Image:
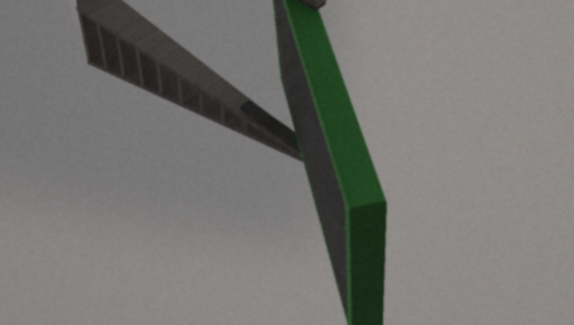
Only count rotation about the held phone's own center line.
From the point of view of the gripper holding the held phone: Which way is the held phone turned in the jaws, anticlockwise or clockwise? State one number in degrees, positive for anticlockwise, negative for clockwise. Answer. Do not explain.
-5
